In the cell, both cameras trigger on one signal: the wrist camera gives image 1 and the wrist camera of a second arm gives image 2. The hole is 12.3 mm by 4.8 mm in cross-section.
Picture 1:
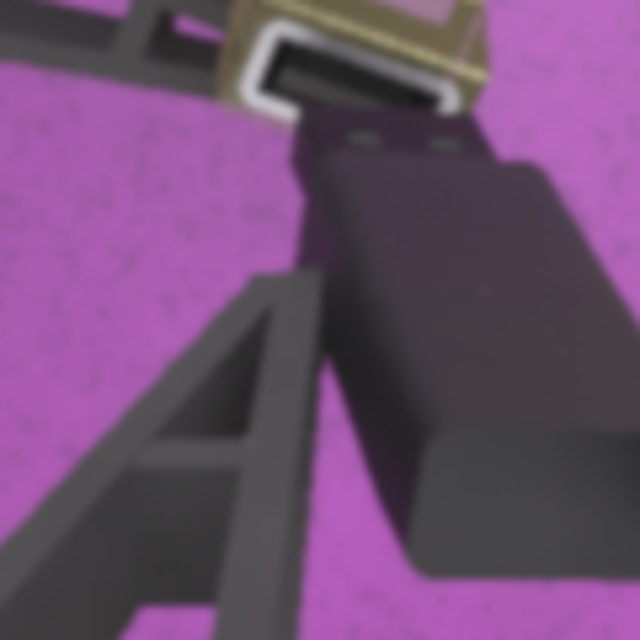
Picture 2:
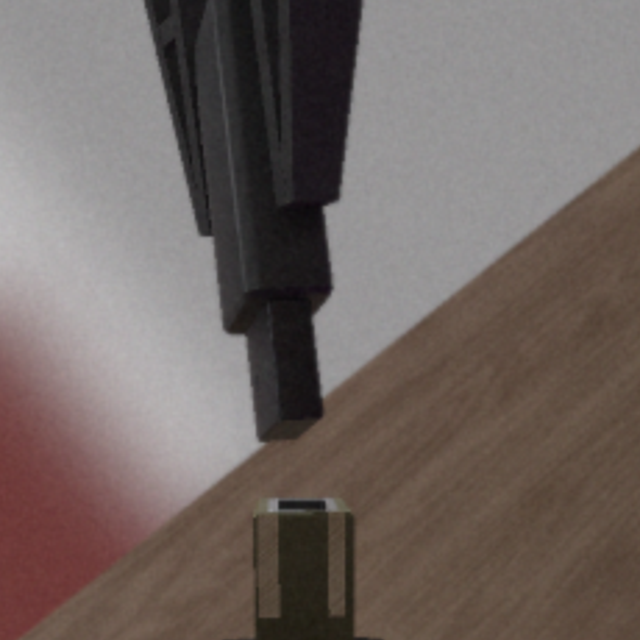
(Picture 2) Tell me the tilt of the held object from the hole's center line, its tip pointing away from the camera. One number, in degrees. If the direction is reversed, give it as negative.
-11
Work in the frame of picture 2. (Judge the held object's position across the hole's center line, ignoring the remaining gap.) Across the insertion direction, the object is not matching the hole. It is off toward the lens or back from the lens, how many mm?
Back from the lens, 2 mm.
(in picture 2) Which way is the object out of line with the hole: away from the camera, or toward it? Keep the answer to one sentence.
It is out of line away from the camera.
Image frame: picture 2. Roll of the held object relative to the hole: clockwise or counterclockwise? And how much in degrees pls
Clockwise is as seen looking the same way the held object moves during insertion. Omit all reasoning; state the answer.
Counterclockwise, 13°
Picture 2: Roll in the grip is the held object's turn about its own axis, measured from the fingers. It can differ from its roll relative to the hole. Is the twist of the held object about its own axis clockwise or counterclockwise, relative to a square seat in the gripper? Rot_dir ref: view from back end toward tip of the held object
Clockwise
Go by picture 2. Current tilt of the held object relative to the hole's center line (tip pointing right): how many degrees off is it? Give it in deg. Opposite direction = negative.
6
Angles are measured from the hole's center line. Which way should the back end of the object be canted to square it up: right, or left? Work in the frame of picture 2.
It should be canted right.
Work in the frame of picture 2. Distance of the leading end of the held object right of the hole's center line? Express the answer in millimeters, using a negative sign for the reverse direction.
-1
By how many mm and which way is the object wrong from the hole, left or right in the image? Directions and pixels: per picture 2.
1 mm left
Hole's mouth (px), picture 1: (349, 93)
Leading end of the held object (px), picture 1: (381, 137)
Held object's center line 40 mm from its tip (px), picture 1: (540, 469)
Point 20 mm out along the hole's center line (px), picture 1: (338, 232)
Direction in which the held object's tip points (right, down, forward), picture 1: [-0.20, -0.39, 0.90]
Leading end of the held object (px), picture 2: (289, 430)
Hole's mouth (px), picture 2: (302, 504)
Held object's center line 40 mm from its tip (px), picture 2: (246, 52)
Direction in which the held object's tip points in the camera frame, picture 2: [0.11, 0.99, -0.08]
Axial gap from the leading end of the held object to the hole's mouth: 7 mm
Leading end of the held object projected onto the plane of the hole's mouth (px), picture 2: (290, 503)
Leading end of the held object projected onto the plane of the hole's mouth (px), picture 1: (384, 90)
